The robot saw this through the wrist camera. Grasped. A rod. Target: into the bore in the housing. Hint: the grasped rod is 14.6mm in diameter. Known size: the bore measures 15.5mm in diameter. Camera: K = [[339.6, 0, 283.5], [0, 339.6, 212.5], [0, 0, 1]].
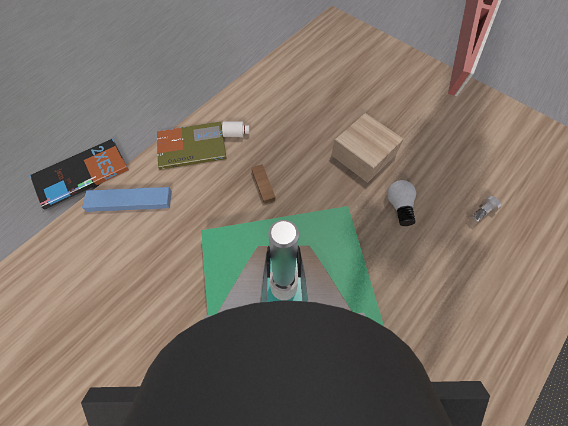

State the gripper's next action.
It's lined up and straight, so push it straight in.
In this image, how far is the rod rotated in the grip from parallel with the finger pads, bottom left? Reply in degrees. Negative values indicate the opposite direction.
0
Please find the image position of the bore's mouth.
[283, 277]
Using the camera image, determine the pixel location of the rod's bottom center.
[283, 276]
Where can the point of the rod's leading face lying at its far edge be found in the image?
[283, 267]
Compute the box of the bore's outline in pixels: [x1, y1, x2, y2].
[272, 266, 295, 288]
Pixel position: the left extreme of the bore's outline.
[272, 277]
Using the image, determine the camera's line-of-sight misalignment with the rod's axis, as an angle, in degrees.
16°
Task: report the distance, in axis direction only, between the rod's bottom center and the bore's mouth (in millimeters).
3.7 mm
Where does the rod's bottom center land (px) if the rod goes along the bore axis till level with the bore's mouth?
[283, 277]
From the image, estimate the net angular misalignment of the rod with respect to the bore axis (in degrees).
0°
